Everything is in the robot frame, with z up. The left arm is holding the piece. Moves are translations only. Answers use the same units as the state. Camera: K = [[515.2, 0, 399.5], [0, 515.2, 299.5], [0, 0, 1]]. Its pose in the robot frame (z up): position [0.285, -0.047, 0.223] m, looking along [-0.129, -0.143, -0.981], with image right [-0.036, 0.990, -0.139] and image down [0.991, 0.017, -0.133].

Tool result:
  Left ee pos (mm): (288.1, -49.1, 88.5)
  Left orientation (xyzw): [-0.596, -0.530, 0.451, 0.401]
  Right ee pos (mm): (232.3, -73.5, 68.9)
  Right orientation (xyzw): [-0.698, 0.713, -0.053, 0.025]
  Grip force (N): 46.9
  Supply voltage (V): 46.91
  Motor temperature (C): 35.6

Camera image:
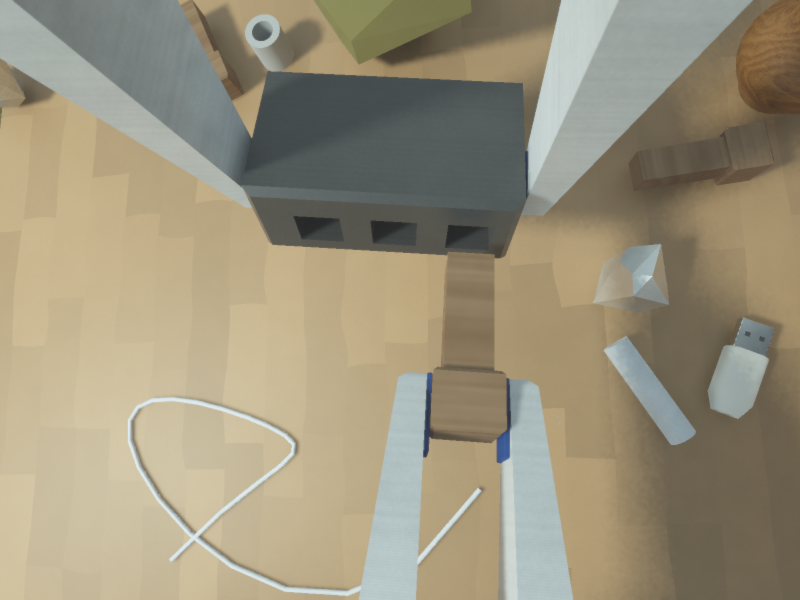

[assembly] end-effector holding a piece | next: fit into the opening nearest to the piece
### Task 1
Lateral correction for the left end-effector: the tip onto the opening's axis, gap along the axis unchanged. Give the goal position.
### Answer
(288.1, -49.1, 88.5)

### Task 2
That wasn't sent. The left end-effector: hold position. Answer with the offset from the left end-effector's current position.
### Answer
(0.0, 0.0, 0.0)
